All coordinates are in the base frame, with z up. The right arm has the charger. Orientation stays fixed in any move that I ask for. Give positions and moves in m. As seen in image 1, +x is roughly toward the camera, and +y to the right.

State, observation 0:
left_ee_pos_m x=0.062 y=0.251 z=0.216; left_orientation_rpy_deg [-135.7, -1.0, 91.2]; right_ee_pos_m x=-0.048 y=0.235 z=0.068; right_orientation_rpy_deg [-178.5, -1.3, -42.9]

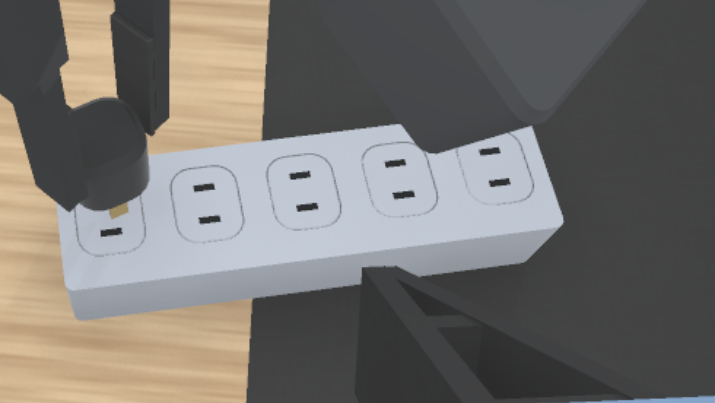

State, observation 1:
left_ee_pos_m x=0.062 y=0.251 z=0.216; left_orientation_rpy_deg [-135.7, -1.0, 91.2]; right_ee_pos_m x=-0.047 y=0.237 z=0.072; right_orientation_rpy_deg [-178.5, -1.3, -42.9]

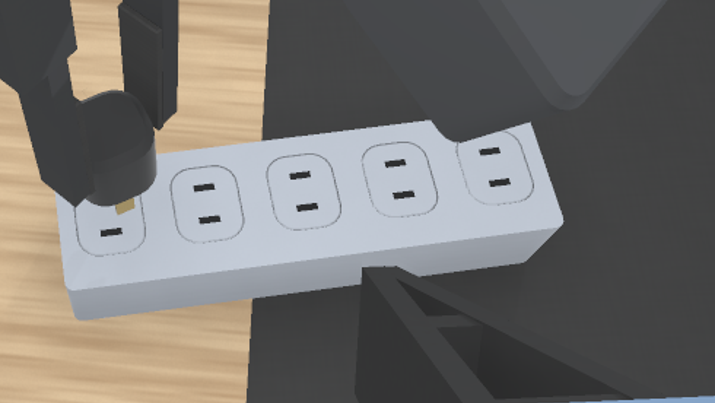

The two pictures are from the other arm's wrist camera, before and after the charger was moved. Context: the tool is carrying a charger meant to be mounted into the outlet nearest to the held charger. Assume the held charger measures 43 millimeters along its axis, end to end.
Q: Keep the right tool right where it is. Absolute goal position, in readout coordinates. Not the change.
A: x=-0.047 y=0.237 z=0.072

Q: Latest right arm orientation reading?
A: [-178.5, -1.3, -42.9]
